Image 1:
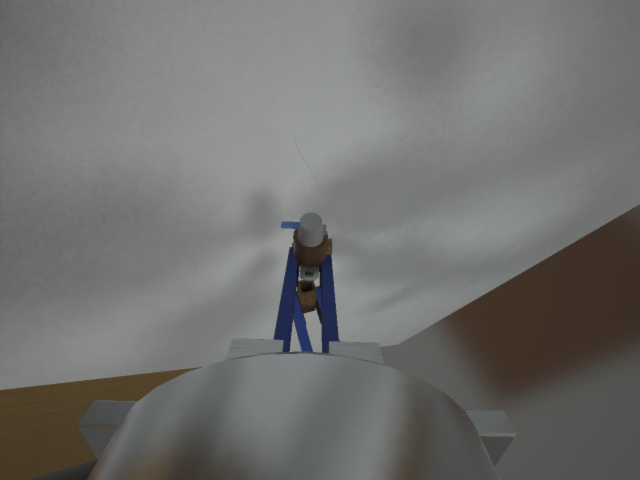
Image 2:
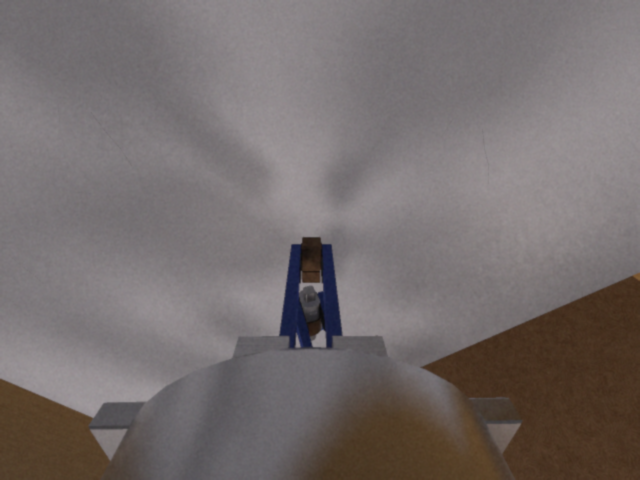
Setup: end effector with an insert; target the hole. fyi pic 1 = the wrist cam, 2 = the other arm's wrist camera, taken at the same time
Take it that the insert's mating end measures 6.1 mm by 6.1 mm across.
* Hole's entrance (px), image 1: (306, 286)
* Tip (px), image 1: (309, 276)
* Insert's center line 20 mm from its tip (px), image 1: (310, 253)
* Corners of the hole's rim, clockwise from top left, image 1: (299, 282), (310, 279), (314, 289), (302, 292)
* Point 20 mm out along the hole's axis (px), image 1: (307, 265)
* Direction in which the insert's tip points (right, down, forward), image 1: [-0.05, 0.67, 0.74]
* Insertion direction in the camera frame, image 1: [-0.05, 0.66, 0.75]
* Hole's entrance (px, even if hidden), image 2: (311, 276)
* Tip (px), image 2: (309, 289)
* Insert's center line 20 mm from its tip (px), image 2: (309, 312)
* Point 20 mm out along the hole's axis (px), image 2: (311, 301)
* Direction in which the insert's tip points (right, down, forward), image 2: [0.02, -0.79, -0.61]
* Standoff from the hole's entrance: 0.98 cm
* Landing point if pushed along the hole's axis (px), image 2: (309, 277)
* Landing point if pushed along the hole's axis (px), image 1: (308, 286)
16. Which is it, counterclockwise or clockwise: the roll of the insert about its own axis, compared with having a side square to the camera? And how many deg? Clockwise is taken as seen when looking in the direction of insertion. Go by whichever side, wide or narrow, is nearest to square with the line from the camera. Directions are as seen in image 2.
Hard to tell from this view: somewhere between 38° clockwise and 8° clockwise. A closer look or another angle would help.
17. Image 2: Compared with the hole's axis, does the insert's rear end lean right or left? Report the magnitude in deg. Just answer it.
0°
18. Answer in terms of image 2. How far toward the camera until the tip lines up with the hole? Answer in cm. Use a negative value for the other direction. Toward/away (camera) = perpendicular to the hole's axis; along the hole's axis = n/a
-0.05
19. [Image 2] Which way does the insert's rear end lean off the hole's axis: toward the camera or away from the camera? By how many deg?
1° away
